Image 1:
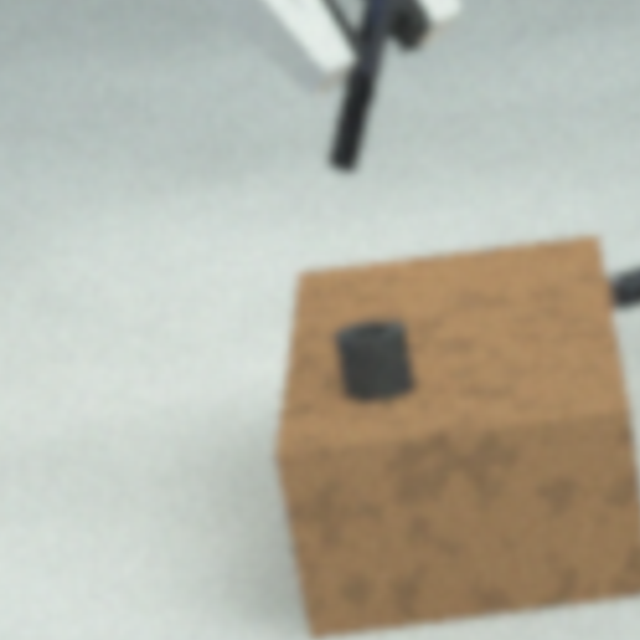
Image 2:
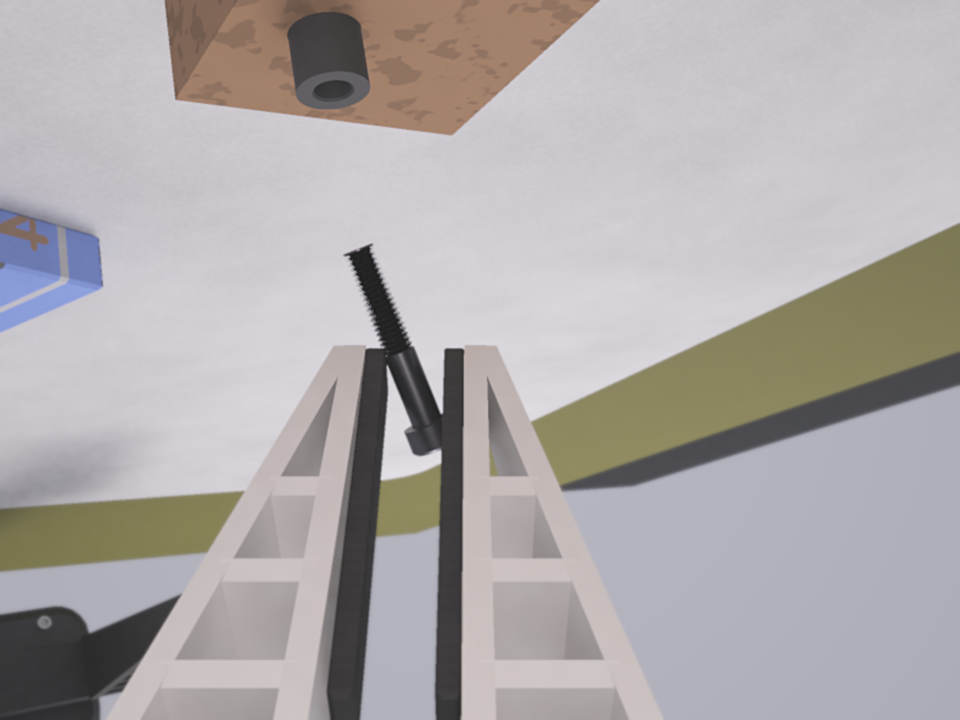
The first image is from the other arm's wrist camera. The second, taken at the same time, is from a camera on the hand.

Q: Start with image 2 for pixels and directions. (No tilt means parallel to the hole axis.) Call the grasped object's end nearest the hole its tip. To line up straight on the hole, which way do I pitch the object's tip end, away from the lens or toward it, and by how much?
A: Away from the lens, 21°

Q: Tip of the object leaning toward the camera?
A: Yes

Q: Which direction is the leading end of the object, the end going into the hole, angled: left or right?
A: left

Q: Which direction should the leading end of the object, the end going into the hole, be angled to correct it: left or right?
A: right
